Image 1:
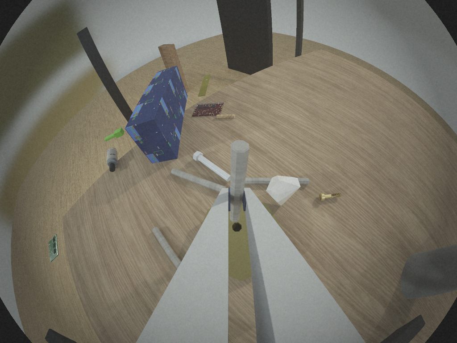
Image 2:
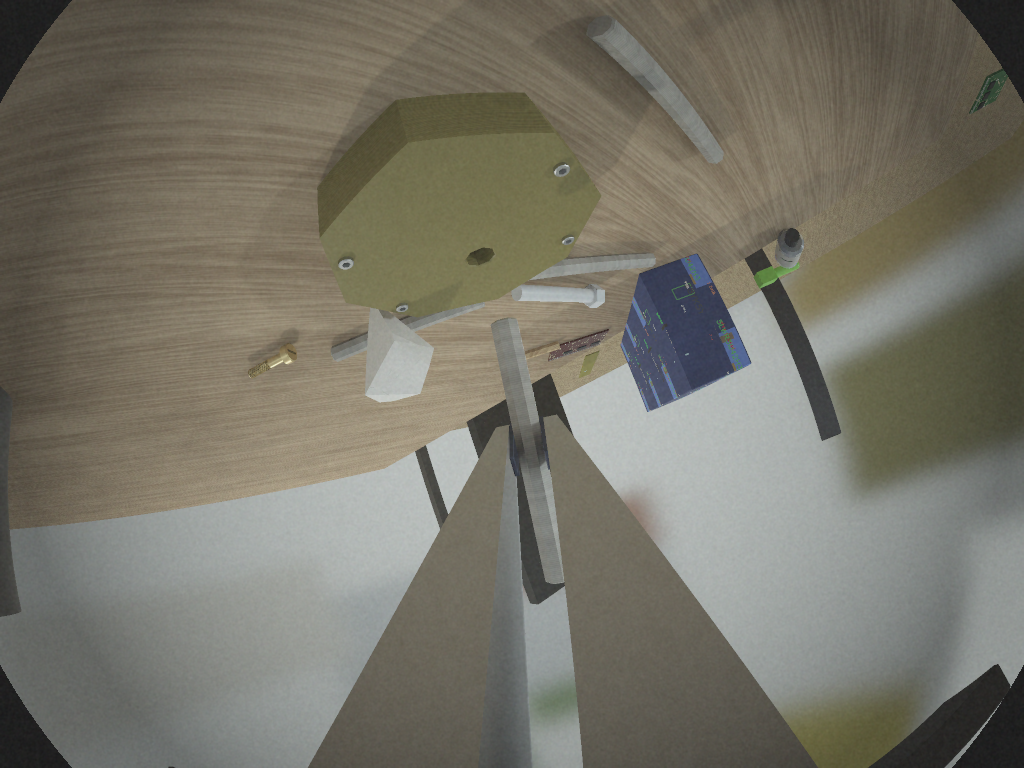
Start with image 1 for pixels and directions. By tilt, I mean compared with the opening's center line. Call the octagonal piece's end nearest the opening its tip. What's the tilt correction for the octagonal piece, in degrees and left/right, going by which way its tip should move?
8° right

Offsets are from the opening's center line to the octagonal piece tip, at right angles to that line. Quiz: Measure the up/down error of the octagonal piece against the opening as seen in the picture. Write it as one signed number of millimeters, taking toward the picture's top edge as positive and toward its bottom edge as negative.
+2.8 mm

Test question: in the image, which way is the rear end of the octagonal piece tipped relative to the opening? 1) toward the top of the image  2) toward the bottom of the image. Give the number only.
1
